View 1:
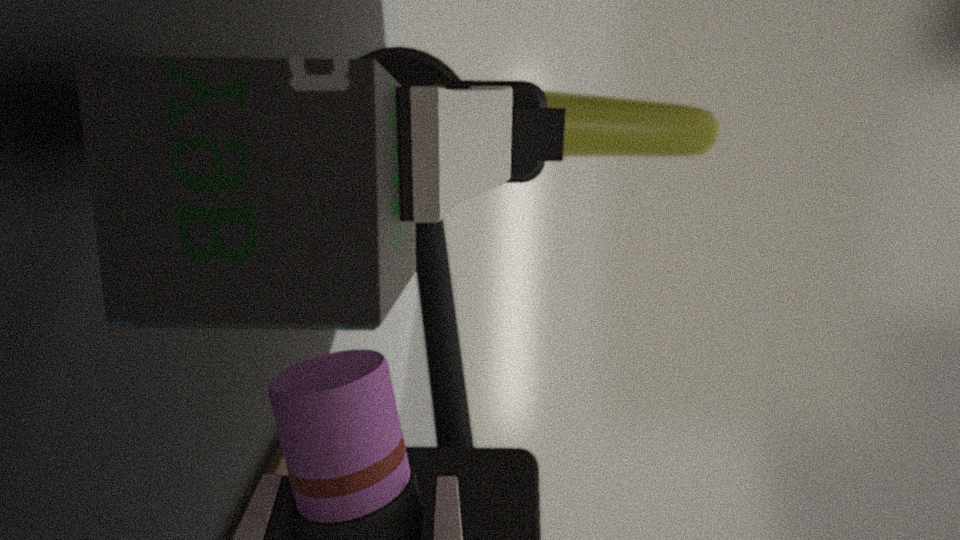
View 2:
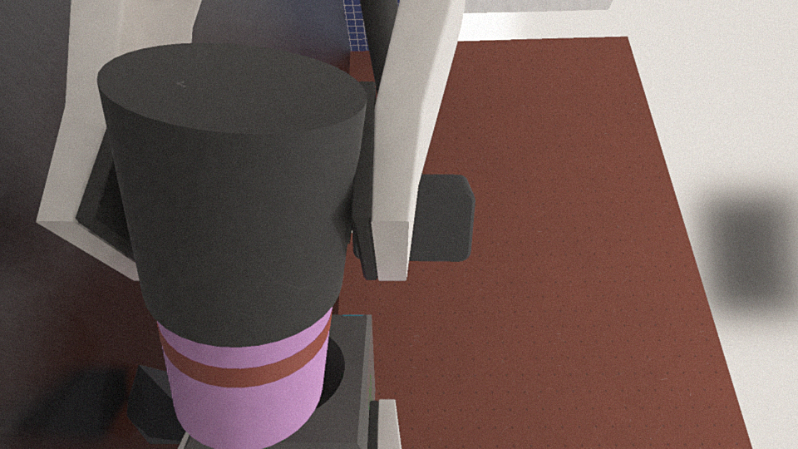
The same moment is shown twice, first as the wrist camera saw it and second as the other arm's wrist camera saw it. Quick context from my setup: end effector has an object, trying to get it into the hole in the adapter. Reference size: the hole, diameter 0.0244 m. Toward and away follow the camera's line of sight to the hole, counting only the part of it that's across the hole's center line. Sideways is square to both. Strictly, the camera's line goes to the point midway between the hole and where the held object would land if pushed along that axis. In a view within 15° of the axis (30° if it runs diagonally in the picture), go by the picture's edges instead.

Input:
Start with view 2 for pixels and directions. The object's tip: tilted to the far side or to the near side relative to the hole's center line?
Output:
far side

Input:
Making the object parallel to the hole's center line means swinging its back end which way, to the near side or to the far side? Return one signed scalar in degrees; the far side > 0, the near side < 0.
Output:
4

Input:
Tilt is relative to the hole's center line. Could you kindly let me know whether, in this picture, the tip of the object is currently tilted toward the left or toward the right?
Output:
The tip is tilted toward the left.

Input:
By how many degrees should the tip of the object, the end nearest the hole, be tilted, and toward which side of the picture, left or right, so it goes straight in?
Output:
9° to the right

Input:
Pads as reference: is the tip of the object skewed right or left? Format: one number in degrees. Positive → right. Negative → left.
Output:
-10

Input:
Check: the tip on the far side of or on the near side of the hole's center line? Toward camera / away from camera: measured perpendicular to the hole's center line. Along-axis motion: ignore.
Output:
near side

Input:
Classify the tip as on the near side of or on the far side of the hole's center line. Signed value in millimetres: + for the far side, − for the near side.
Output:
-16.4

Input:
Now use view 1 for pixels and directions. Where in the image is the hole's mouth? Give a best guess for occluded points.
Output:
(293, 297)

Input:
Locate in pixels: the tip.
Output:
(328, 369)

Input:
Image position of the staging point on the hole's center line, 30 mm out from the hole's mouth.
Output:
(303, 469)

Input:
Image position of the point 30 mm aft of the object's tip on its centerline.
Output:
(358, 503)

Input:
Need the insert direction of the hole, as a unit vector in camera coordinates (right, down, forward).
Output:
[0.01, -0.98, -0.19]

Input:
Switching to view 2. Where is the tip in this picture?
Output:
(251, 386)

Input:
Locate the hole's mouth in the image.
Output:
(290, 369)

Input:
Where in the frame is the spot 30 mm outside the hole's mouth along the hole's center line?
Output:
(268, 267)

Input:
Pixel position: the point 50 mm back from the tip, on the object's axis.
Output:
(244, 98)

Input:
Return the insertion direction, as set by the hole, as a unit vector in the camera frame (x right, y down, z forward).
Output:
[0.00, 0.82, 0.57]

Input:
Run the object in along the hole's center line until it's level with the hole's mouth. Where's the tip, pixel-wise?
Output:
(270, 448)

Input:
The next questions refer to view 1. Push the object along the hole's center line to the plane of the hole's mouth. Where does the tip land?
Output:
(324, 275)
